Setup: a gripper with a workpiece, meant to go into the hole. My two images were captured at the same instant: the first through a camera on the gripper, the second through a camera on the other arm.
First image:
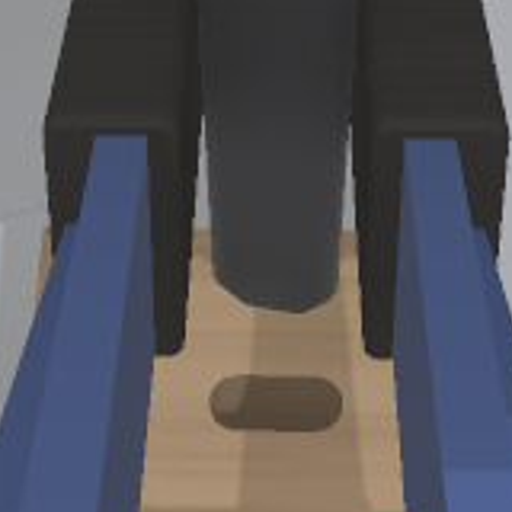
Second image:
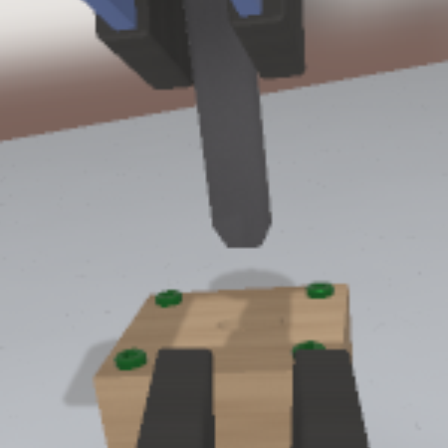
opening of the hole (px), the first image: (276, 403)
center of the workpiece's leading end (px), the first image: (275, 297)
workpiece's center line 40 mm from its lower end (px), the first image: (276, 36)
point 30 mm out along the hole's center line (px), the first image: (278, 249)
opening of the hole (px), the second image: (250, 323)
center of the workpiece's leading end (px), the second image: (244, 245)
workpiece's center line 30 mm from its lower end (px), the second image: (225, 76)
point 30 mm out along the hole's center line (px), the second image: (232, 163)
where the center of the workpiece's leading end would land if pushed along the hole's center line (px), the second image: (252, 315)
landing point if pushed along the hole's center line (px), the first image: (274, 365)
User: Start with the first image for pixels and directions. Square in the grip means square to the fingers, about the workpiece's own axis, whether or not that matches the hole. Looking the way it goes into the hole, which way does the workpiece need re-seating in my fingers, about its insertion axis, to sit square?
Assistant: Counterclockwise
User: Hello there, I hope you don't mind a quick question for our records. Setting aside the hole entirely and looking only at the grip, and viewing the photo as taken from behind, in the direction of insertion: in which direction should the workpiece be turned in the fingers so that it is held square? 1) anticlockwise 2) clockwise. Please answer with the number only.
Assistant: 1
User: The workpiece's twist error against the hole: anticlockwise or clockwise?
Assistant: The twist error is clockwise.
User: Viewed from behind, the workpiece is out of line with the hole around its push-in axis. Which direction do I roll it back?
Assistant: Counterclockwise
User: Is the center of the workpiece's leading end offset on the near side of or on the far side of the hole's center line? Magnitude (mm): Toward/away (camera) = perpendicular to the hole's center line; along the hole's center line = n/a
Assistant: far side, 4.0 mm
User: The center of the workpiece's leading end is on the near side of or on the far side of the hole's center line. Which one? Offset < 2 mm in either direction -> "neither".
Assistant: far side
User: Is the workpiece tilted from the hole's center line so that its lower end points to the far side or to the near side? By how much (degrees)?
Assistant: near side, 0.2°
